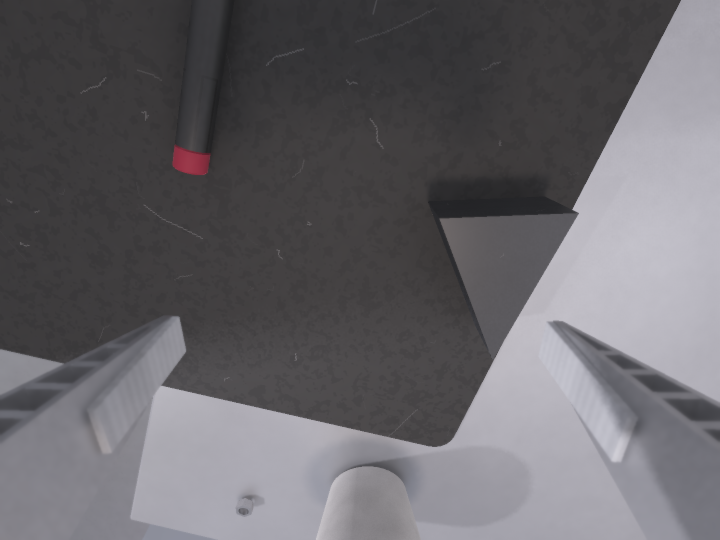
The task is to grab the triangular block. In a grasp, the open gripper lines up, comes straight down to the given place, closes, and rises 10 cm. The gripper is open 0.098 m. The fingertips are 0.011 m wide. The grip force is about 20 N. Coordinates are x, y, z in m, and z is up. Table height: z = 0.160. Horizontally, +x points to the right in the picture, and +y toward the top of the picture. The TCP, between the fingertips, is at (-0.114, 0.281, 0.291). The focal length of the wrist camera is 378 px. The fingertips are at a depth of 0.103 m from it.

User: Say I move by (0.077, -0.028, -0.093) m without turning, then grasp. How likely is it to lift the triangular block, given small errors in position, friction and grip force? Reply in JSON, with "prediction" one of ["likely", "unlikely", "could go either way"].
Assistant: {"prediction": "could go either way"}

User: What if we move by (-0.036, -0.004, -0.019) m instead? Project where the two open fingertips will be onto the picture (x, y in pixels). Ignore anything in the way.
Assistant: (103, 310) and (403, 314)

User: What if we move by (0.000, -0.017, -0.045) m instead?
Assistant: (240, 308) and (485, 312)

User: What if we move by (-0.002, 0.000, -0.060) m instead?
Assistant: (242, 256) and (475, 259)

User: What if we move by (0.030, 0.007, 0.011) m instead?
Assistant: (282, 334) and (692, 340)

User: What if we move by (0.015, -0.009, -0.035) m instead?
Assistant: (270, 303) and (536, 306)

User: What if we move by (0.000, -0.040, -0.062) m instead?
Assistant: (257, 334) and (467, 337)
